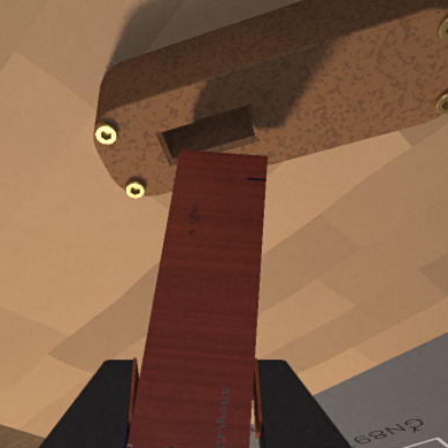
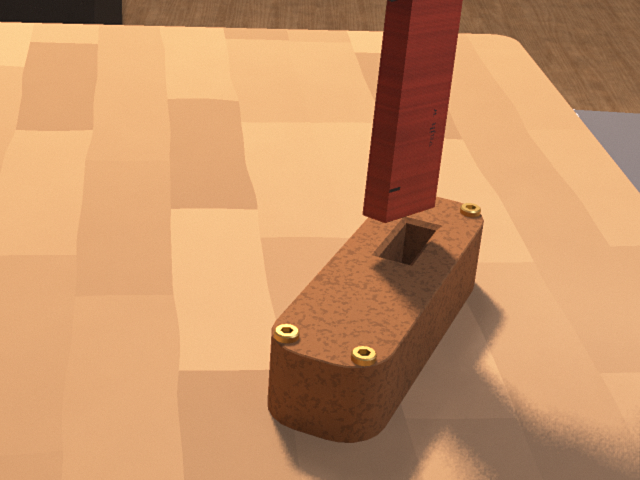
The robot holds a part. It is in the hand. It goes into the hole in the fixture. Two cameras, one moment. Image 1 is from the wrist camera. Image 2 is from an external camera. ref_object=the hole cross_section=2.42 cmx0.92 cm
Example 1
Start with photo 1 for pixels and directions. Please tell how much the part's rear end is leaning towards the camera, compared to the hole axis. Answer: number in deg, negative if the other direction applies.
-4
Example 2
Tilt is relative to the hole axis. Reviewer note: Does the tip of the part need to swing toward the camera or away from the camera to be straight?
The tip needs to swing 4° away from the camera.
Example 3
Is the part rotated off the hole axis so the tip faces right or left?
Right
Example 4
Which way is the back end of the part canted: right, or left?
It's canted left.
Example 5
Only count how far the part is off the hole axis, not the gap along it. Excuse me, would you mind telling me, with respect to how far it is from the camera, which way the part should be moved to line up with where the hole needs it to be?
Nearer the camera
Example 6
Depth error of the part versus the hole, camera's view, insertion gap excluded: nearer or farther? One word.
farther
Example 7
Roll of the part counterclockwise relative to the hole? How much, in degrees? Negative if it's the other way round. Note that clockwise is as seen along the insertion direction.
-18
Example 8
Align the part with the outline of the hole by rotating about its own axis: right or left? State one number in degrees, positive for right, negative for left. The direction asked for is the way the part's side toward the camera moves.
-18
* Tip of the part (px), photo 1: x=223, y=163
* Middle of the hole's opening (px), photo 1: x=208, y=136
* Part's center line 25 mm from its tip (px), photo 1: x=214, y=235
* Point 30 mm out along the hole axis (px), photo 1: x=212, y=212
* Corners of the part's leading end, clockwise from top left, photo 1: x=180, y=148, x=267, y=155, x=264, y=178, x=180, y=171
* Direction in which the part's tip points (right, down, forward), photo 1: [0.11, -0.86, 0.50]
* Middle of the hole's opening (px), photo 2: x=407, y=240
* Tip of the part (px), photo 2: x=399, y=211
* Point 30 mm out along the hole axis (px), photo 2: x=419, y=141
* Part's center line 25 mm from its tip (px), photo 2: x=410, y=123
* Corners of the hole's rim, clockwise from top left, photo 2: x=406, y=218, x=436, y=226, x=409, y=262, x=377, y=254
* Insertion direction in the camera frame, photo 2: [-0.07, 0.87, 0.48]
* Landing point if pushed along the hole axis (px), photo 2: x=395, y=242
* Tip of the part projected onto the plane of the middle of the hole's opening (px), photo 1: x=221, y=141
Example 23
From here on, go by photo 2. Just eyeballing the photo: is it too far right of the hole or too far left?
It's too far left.
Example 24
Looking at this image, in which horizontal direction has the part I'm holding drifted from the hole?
To the left.
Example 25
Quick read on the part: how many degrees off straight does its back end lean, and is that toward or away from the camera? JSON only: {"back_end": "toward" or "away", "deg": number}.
{"back_end": "away", "deg": 8}
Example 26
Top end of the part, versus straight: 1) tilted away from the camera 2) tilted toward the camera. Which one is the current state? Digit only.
1
